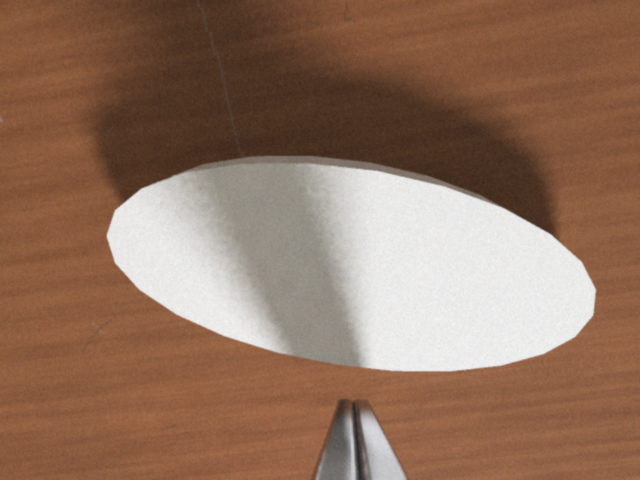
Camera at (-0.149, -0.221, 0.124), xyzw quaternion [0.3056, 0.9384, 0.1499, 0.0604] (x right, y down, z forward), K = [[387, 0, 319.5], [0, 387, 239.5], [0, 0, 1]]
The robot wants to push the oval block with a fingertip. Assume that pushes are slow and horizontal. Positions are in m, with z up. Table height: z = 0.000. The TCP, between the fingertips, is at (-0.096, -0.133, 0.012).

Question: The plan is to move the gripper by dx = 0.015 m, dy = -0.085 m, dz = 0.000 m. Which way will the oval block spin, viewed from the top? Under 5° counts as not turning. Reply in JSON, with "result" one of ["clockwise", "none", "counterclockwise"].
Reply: {"result": "clockwise"}

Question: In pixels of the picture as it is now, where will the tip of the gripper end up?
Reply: (158, 253)

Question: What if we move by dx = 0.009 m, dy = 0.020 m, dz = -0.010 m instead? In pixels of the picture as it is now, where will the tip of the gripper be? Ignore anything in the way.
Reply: (361, 436)
